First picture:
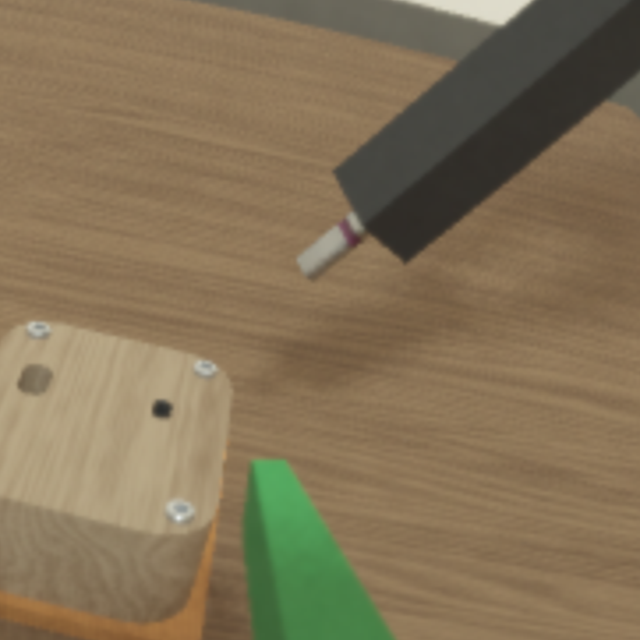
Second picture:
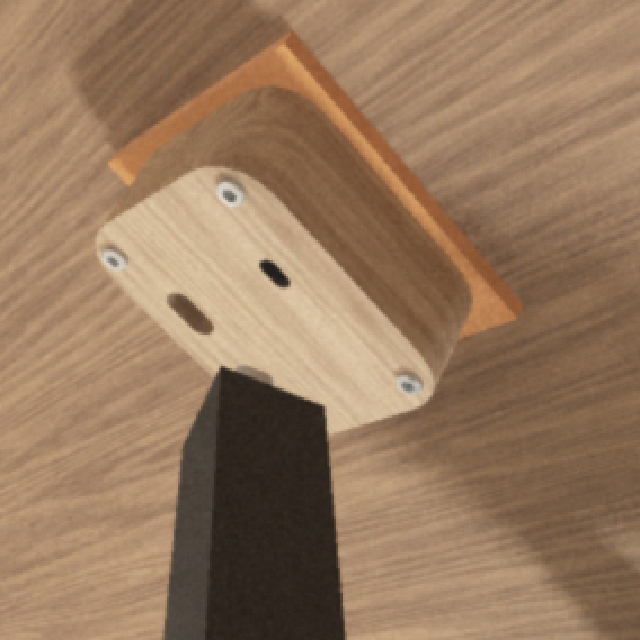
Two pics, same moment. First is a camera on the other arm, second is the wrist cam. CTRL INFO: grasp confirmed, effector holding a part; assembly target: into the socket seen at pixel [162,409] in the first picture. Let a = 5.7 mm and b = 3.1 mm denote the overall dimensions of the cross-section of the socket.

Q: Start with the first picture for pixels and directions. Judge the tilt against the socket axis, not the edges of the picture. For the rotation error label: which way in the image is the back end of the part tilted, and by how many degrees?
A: Right, 34°
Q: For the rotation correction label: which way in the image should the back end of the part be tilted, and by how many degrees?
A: Left, 34°
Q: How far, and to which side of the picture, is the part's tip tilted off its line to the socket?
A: 34° to the left
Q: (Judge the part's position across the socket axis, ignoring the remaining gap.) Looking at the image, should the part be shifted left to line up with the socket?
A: Yes
